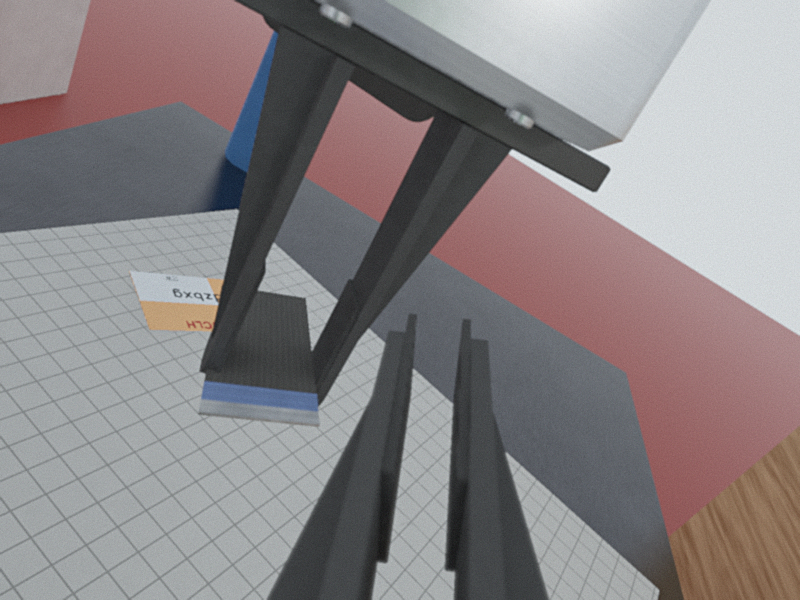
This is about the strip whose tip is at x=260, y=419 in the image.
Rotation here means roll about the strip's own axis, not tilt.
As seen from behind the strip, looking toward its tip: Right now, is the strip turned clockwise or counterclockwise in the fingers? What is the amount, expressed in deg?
Clockwise, 12.6°

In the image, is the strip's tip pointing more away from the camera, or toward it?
Toward

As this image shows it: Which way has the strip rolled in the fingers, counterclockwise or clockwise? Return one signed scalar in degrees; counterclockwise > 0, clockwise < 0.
+12.6

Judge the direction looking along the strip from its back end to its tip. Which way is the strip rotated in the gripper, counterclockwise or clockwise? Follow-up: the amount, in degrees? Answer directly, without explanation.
Clockwise, 12.6°
